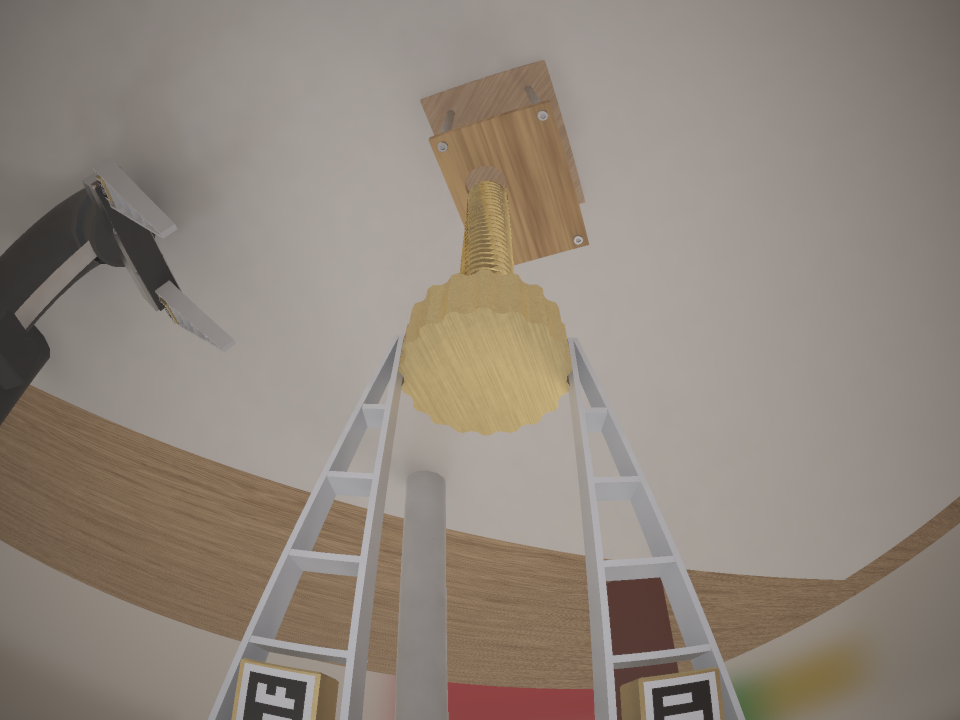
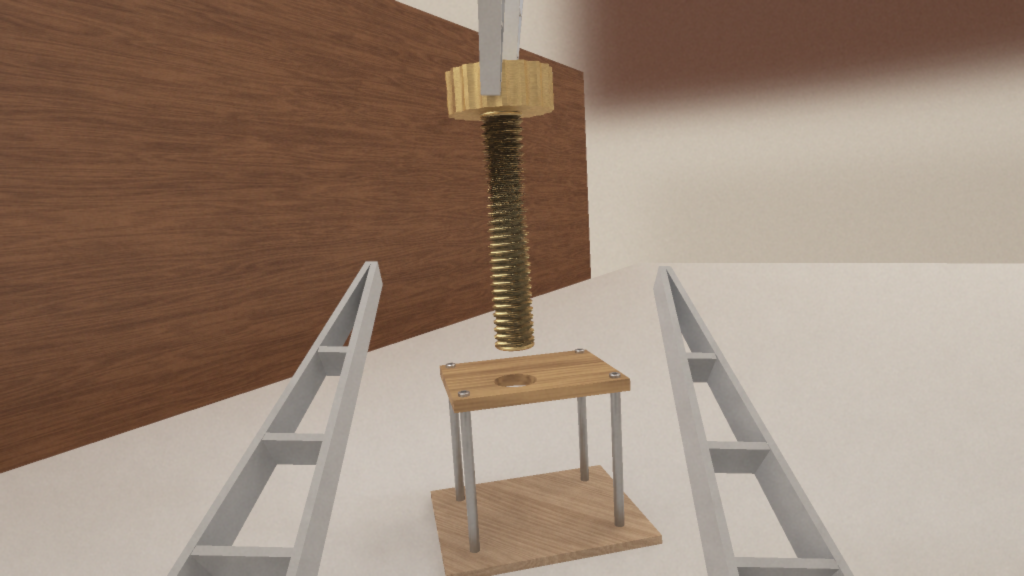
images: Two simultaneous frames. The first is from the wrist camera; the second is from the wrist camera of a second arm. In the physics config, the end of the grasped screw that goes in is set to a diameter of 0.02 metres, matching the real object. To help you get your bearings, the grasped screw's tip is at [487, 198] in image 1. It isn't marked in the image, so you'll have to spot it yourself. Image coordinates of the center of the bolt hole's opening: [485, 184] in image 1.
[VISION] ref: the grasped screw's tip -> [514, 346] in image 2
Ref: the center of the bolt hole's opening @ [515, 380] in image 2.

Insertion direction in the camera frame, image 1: [0.00, -0.66, 0.75]
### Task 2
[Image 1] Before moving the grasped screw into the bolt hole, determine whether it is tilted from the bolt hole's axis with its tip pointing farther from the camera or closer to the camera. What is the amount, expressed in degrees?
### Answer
0 degrees
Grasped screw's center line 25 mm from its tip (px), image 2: [511, 295]
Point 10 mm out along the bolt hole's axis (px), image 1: [486, 191]
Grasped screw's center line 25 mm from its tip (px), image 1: [487, 219]
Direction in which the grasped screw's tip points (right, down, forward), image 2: [0.06, 0.98, 0.16]
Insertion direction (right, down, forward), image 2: [0.06, 0.99, 0.15]
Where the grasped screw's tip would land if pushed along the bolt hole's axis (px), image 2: [516, 379]
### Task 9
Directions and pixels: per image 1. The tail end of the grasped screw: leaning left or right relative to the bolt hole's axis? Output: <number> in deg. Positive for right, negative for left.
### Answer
-1
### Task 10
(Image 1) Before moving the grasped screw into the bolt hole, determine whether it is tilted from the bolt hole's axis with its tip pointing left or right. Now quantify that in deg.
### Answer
1 degree right
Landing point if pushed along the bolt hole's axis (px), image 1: [487, 185]
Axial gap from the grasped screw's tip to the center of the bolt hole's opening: 17 mm
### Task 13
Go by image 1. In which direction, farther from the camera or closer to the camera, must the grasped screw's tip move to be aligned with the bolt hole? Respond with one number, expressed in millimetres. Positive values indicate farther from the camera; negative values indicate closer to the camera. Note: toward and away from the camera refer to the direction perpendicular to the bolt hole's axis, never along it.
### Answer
-1
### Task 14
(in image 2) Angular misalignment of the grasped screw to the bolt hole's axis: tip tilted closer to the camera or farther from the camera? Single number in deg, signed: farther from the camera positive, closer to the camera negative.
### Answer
1
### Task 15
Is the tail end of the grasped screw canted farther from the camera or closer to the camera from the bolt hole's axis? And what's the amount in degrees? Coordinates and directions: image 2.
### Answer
1 degree closer
